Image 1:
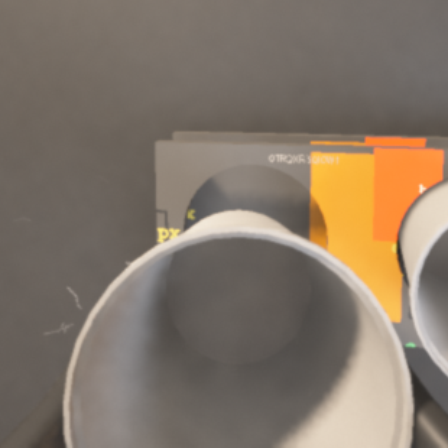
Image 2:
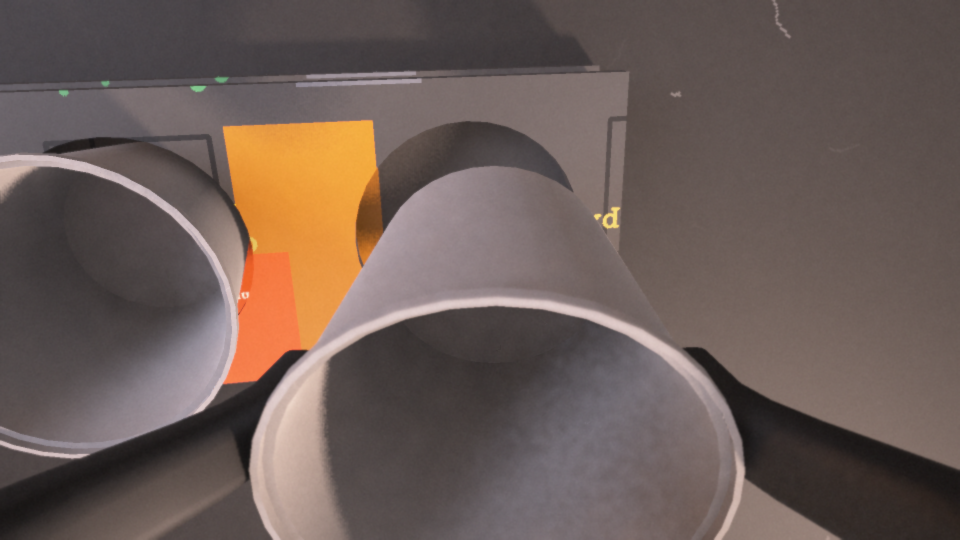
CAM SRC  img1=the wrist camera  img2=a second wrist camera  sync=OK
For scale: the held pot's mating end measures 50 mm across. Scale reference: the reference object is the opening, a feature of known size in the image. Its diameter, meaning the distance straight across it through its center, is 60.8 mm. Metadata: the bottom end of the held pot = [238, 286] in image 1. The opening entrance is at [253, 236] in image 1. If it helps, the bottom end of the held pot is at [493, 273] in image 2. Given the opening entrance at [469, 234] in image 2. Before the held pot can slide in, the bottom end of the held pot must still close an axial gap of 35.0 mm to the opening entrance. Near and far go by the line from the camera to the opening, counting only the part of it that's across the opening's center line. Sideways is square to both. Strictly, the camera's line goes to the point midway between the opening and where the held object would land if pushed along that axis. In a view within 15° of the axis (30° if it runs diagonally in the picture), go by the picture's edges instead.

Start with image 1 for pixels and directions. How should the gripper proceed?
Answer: Swing the held pot's rear end 6° to the left and 12° away from the viewer, pivoting on its leading end. Then slide it straight in.
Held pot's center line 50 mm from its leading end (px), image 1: [238, 375]
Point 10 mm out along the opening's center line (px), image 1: [250, 246]
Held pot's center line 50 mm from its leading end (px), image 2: [495, 447]
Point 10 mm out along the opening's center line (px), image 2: [475, 247]
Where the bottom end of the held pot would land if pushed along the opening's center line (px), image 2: [472, 225]
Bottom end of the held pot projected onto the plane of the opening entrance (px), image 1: [252, 242]
